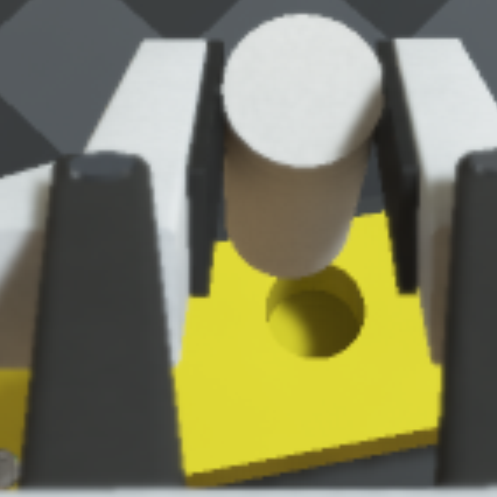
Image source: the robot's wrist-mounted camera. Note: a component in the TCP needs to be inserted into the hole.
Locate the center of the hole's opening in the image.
(315, 309)
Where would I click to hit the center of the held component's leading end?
(288, 219)
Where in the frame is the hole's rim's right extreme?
(365, 309)
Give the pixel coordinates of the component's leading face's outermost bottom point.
(288, 274)
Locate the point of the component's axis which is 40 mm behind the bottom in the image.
(303, 95)
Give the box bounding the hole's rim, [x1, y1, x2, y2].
[265, 261, 365, 359]
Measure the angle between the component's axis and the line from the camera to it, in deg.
15.8°
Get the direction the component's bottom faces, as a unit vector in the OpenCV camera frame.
[-0.02, 0.32, 0.95]
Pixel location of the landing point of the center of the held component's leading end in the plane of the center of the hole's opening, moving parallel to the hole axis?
(286, 327)
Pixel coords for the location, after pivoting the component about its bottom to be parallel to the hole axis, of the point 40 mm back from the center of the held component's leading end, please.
(289, 95)
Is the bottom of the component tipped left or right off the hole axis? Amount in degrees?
Left, 1.7°
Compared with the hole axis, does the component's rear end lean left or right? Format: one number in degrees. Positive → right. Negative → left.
1.7
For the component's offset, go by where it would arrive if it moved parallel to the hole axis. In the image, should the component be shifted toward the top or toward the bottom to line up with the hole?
Toward the top
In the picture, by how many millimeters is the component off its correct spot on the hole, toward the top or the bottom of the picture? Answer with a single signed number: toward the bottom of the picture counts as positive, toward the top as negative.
+2.6 mm
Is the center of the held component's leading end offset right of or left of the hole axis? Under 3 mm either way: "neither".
Left
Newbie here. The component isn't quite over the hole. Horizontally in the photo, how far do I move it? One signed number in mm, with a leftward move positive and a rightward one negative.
-4.2 mm
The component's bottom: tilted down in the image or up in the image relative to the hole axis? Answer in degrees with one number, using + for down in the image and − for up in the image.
0.0
